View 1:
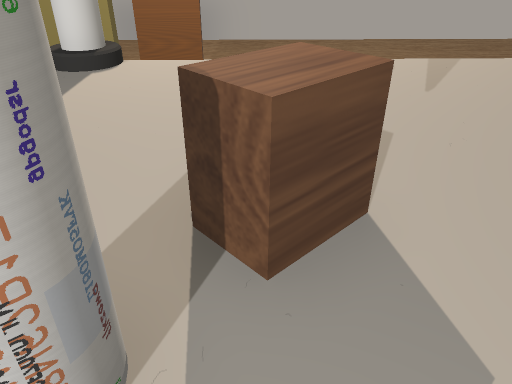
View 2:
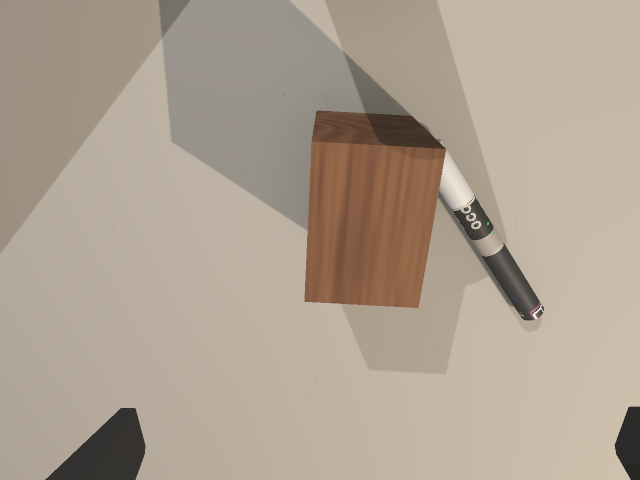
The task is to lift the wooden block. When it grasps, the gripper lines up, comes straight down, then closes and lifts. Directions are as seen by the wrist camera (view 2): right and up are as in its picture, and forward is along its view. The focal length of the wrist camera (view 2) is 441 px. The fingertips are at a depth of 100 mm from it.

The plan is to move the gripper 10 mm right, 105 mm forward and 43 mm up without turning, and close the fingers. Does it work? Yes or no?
Yes

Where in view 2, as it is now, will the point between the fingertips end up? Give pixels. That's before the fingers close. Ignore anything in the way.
(369, 239)

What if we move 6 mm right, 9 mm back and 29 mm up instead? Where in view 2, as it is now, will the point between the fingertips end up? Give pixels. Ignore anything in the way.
(414, 306)

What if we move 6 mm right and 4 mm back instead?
(408, 433)

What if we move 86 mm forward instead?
(351, 340)

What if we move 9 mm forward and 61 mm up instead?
(373, 164)
